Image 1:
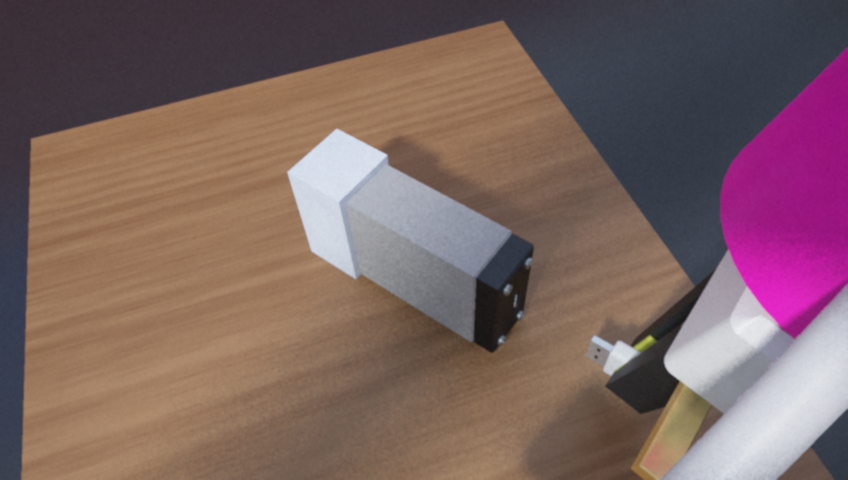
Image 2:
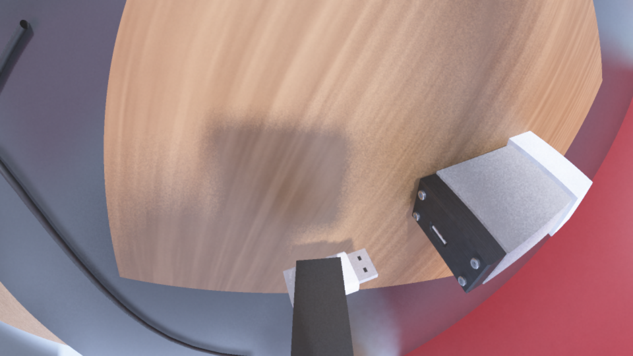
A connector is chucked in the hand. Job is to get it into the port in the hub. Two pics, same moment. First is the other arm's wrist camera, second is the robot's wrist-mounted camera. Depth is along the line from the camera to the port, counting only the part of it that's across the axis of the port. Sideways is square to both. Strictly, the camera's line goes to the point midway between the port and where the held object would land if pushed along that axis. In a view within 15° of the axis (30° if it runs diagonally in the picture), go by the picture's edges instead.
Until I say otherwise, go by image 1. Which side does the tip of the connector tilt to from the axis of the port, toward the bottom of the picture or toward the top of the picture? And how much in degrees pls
0°
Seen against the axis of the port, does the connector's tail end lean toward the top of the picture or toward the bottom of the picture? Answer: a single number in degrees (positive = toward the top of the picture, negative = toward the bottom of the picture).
0
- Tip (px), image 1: [590, 344]
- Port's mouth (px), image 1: [517, 301]
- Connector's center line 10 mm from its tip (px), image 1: [612, 356]
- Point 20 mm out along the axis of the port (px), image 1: [558, 324]
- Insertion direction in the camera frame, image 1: [-0.80, -0.46, 0.38]
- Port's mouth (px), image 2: [437, 235]
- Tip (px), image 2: [371, 263]
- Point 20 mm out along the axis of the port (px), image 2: [402, 251]
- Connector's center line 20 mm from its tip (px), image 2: [327, 278]
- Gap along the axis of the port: 35.4 mm
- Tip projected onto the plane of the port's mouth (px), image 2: [437, 235]
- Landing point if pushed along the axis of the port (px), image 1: [516, 301]
